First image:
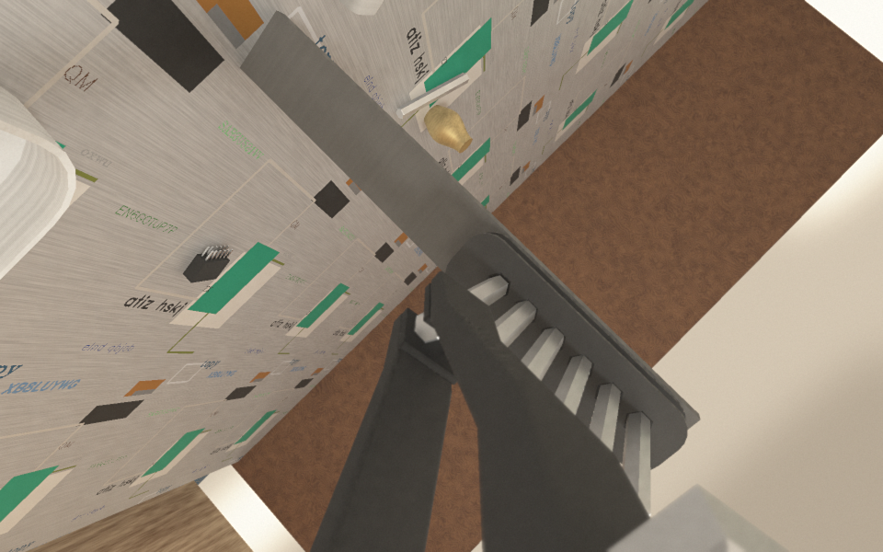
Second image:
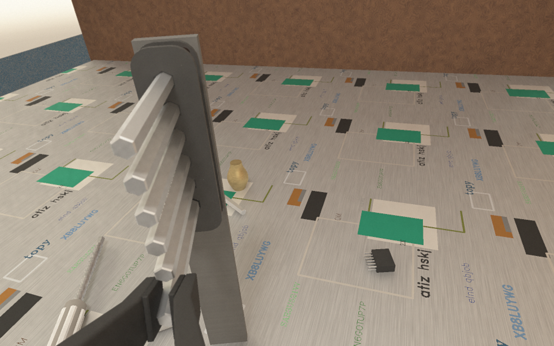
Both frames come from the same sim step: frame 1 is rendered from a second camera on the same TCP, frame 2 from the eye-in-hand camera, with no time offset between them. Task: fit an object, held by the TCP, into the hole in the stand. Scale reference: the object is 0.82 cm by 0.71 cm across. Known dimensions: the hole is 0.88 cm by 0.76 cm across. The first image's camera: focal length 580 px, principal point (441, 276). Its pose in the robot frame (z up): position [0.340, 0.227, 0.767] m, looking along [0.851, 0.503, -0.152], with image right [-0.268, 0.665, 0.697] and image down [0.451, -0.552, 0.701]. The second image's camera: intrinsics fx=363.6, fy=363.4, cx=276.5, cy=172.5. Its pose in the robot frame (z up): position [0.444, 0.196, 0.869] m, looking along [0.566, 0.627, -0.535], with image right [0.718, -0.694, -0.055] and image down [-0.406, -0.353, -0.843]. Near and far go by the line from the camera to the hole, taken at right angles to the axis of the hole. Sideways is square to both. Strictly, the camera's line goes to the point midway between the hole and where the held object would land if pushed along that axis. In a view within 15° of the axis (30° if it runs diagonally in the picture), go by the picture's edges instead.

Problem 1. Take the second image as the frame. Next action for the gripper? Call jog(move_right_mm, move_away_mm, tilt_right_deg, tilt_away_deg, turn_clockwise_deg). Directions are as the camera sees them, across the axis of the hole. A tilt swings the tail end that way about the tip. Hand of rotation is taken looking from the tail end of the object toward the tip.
jog(0.0, 0.2, 0, 0, 0)
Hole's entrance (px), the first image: (497, 285)
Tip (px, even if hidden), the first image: (497, 286)
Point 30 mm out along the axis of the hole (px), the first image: (474, 299)
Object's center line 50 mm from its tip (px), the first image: (454, 311)
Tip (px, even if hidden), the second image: (192, 204)
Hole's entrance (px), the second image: (192, 205)
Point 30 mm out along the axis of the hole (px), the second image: (183, 243)
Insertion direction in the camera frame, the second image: [-0.06, -0.53, 0.84]
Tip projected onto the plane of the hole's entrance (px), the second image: (192, 204)
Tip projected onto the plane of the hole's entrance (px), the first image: (497, 286)
